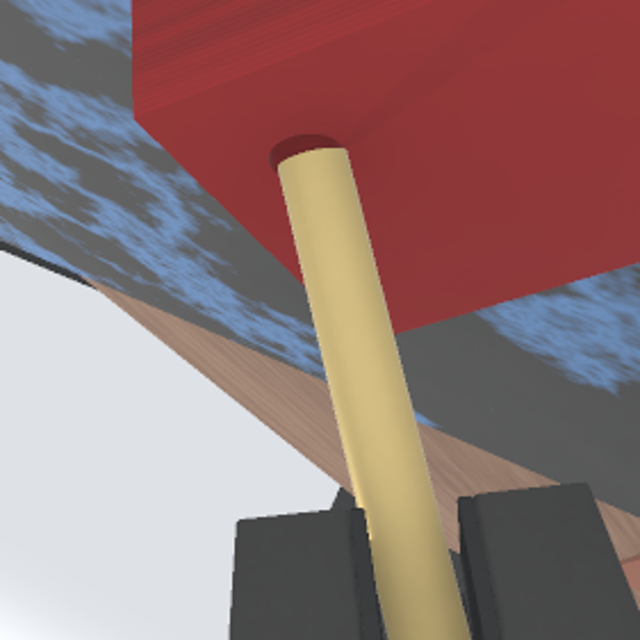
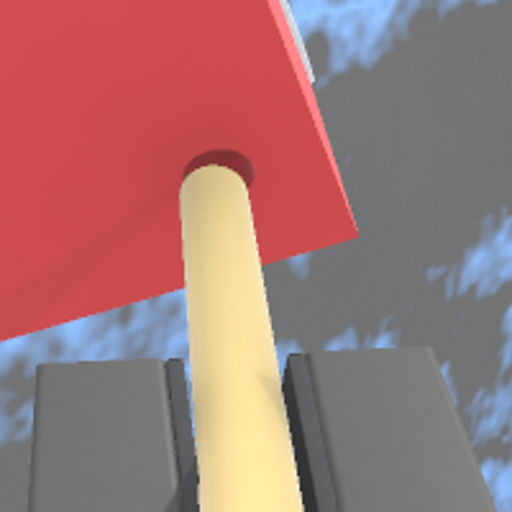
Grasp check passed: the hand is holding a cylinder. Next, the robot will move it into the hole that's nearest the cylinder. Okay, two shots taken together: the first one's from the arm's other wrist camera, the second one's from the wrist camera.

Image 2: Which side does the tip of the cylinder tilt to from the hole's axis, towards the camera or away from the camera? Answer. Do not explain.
away
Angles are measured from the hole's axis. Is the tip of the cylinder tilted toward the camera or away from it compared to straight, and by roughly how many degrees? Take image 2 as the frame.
Away from the camera, 21°
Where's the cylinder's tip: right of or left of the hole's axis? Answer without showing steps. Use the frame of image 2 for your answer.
left
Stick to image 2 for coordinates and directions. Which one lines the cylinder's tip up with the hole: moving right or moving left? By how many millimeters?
right, 0.7 mm
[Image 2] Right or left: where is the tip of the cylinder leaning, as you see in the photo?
right
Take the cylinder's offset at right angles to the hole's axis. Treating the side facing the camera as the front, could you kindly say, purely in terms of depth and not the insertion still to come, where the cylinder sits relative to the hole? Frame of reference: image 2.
Behind it
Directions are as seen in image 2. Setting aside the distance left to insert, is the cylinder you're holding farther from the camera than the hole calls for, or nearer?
Farther
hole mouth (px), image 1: (305, 156)
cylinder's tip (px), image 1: (312, 159)
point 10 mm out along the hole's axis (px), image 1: (320, 275)
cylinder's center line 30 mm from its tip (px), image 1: (420, 602)
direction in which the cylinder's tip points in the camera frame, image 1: [-0.21, -0.92, 0.33]
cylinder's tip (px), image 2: (213, 197)
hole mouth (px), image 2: (218, 176)
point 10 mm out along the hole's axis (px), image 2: (240, 278)
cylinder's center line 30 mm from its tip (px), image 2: (241, 430)
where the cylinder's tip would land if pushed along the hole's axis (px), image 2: (211, 186)
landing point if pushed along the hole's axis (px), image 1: (310, 147)
